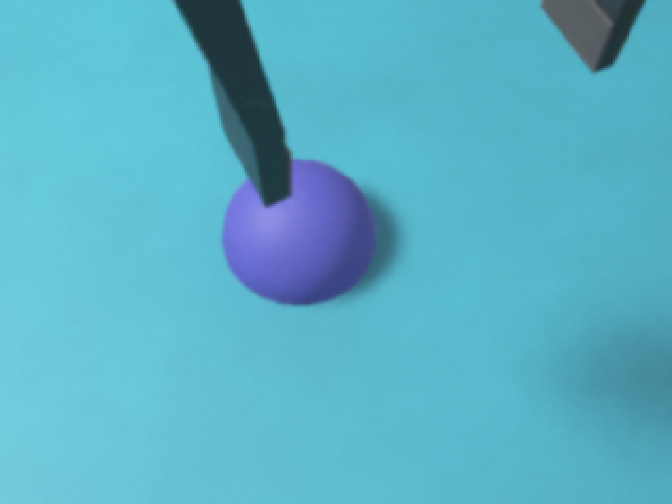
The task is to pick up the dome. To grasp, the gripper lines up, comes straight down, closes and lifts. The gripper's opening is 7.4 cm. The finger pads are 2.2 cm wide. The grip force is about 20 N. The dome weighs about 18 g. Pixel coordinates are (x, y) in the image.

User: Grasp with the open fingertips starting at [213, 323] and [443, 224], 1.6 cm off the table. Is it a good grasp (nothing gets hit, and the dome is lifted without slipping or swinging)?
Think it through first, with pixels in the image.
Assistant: Way in: clear.
The fingers overlap it by 0.4 cm from their tips.
They meet a corner or a slope.
That's too steep for friction to hold.
Answer: No.
